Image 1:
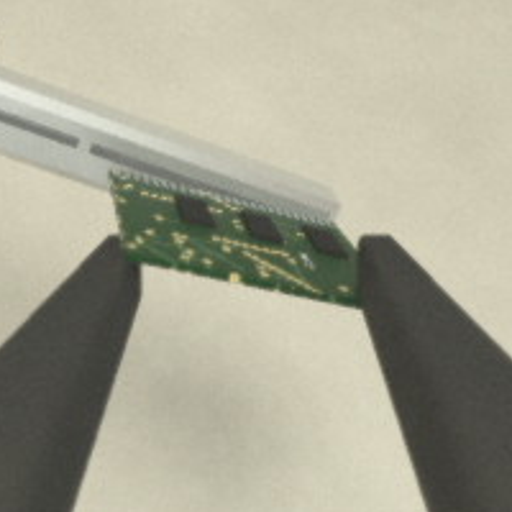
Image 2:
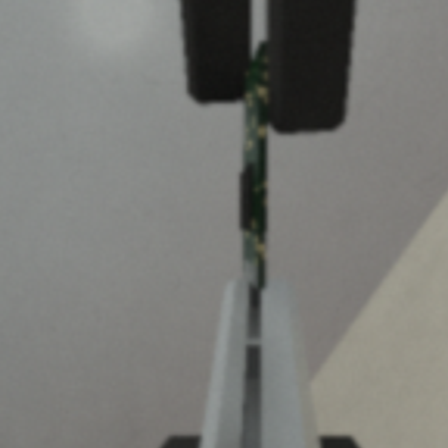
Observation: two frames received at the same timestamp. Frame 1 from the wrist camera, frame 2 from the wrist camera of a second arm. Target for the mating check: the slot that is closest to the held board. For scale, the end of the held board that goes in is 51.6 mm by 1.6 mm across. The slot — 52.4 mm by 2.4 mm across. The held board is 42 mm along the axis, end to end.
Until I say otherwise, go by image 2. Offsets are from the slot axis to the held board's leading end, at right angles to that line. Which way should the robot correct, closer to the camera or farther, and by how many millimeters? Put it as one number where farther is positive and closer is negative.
-4.3 mm

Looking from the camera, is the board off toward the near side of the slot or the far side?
Far side

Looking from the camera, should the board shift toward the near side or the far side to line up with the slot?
Near side

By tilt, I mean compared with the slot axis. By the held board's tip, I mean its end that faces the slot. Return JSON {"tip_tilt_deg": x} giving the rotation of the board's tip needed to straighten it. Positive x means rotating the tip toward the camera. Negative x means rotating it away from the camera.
{"tip_tilt_deg": -8.6}

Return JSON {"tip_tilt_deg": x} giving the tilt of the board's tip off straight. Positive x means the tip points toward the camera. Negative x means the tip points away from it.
{"tip_tilt_deg": 8.6}

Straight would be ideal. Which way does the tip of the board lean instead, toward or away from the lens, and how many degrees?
Toward the lens, 8.6°
